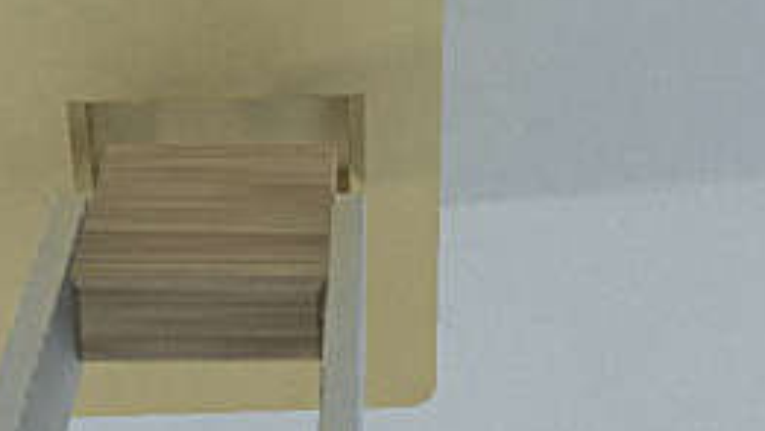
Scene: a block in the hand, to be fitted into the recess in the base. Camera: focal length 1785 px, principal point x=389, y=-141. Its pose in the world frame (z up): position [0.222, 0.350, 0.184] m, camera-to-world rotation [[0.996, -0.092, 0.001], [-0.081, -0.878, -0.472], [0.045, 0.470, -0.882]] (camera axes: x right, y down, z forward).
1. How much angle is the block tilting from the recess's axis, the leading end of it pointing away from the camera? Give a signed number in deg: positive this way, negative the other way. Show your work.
Leading end at x=223, y=178
20 mm back along its center line: x=205, y=292
If it were straight, that would be at x=215, y=314
The difference has a component of 20.6 px towards the camera
At about 8.32 px/mm, that's 20.6 / 8.32 = 2.5 mm
Its rear end leans asin(2.5 / 20) = 7° that way, so its leading end points away from the camera
=> 7
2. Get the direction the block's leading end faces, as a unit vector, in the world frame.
[0.03, -0.13, -0.99]
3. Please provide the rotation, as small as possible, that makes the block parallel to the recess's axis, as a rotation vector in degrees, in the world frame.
[8, 2, 0]
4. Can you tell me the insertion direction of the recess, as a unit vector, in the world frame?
[0.00, 0.00, -1.00]
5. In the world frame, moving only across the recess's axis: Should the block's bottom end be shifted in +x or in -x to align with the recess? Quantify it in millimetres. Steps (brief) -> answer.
Move right ≈ -0.6 mm, along [0.98, -0.17, 0.00]
Move away from the camera ≈ 0.1 mm, along [-0.17, -0.98, 0.00]
x: -0.6 × 0.98 + 0.1 × -0.17 = -0.6 mm
=> -x, 0.6 mm
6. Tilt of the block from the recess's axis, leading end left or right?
right
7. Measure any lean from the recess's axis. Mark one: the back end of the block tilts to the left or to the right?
left
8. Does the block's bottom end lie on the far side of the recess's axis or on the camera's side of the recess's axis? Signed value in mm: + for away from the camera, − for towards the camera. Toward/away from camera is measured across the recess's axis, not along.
-0.1
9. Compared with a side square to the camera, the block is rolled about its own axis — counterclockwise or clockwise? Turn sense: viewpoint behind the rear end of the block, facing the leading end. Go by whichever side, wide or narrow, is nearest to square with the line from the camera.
counterclockwise
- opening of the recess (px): x=219, y=161
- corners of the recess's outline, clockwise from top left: x=83, y=112, x=349, y=106, x=350, y=209, x=92, y=215
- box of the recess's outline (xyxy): [83, 106, 350, 215]
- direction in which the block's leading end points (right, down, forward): [0.00, -0.35, 0.94]
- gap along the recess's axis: 2.9 mm
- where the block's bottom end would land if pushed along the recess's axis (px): x=225, y=161
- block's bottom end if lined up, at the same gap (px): x=218, y=179
